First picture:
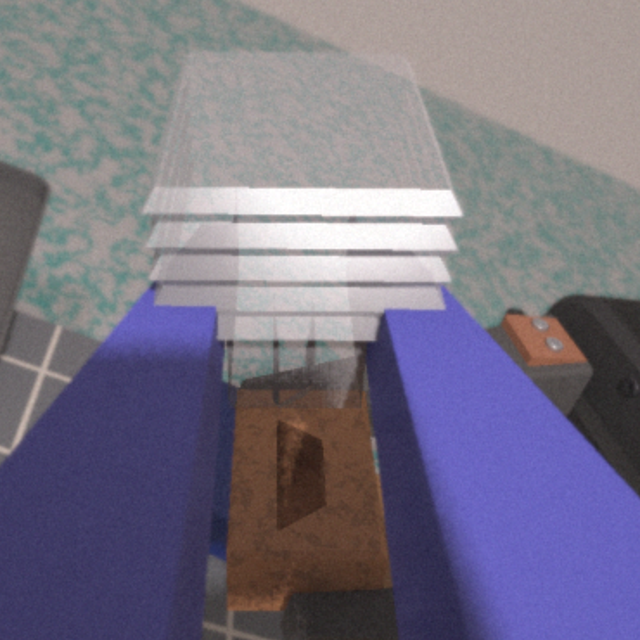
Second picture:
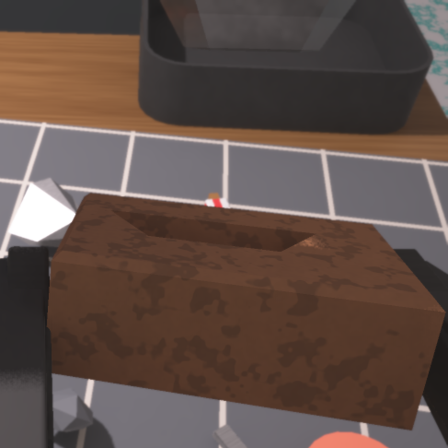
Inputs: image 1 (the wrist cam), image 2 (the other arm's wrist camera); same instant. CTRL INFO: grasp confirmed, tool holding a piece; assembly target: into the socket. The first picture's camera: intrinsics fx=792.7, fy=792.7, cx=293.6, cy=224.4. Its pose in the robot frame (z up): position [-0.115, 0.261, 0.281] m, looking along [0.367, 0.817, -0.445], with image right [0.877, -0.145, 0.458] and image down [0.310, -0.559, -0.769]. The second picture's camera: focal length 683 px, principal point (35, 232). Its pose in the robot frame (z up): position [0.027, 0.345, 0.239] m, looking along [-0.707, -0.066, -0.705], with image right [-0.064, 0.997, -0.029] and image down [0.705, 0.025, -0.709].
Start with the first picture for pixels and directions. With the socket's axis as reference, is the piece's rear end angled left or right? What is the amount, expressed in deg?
0°
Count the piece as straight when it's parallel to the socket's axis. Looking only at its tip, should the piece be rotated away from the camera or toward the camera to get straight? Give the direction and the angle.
Toward the camera, 3°
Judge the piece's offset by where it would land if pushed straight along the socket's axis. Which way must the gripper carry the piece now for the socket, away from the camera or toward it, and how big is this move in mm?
Toward the camera, 2 mm.
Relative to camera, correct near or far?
Near
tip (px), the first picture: (292, 374)
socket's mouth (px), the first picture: (300, 471)
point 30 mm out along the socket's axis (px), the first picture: (305, 355)
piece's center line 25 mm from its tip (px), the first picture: (295, 267)
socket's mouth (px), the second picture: (212, 232)
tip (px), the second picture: (252, 49)
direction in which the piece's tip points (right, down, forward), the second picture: [-0.01, 0.95, 0.32]
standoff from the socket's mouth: 24 mm
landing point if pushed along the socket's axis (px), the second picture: (224, 228)
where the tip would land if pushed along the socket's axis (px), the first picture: (289, 464)
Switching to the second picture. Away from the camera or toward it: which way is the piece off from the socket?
away
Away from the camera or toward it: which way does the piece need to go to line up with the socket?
toward
